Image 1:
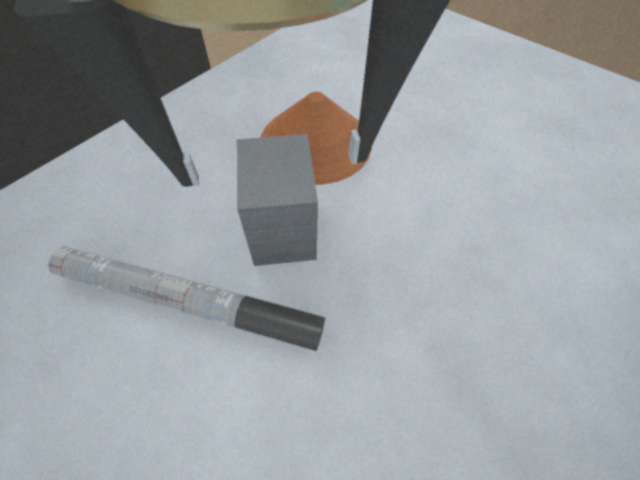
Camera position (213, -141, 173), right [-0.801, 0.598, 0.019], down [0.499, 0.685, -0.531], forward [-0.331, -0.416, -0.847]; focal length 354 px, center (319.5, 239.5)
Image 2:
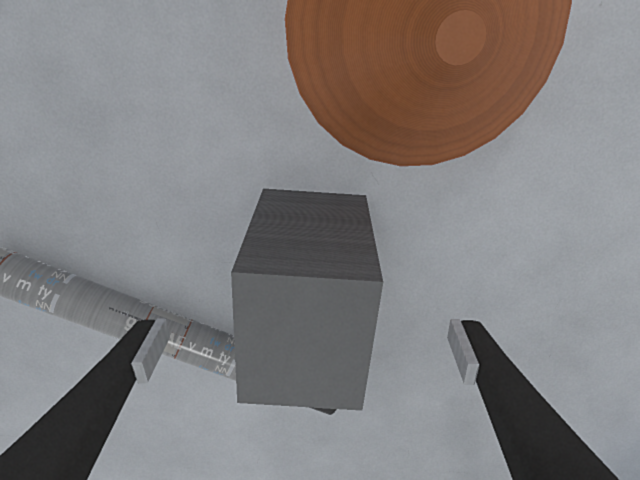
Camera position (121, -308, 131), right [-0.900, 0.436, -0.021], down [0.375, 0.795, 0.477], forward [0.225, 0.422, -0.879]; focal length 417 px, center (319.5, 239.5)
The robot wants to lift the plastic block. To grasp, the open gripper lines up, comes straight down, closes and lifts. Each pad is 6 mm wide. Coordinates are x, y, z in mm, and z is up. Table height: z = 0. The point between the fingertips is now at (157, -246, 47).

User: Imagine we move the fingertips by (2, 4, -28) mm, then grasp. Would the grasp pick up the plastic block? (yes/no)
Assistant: yes

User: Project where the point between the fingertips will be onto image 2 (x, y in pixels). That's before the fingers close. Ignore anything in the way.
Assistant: (310, 282)

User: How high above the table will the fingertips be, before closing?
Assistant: 20 mm

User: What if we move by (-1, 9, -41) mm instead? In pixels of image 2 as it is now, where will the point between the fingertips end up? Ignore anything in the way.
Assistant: (327, 267)

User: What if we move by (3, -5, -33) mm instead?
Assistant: (295, 252)

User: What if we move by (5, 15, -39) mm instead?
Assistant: (319, 290)

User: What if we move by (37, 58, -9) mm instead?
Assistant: (289, 460)
